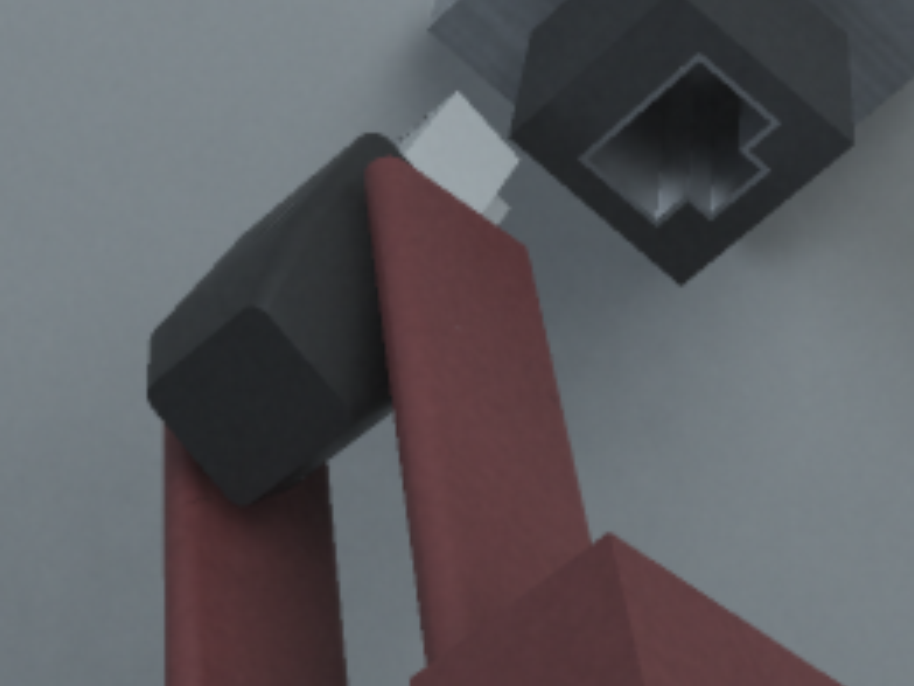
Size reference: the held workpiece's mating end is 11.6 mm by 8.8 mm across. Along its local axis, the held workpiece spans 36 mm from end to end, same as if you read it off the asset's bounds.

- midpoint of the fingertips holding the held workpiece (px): (342, 295)
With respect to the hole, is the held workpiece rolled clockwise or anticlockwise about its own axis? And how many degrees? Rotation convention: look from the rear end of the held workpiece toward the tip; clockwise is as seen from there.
2° clockwise
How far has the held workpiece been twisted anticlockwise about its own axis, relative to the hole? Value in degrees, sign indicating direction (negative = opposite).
-2
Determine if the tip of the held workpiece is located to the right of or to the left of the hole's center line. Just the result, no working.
left
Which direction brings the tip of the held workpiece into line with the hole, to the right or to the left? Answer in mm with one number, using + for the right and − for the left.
17
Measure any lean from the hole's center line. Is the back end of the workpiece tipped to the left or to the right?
left
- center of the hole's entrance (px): (677, 141)
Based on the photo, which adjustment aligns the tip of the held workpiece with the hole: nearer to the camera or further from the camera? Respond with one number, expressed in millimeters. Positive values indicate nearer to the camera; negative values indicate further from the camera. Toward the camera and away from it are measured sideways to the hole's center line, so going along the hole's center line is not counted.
4
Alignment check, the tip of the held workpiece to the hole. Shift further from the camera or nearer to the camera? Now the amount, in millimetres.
4 mm nearer
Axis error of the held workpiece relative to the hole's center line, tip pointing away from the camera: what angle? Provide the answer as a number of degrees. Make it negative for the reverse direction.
5
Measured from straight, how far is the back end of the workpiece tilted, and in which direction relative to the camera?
5°, toward the camera
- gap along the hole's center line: 4 mm
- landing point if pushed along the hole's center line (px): (443, 138)
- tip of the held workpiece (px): (435, 167)
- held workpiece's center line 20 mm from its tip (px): (340, 288)
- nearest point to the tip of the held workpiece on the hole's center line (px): (675, 171)
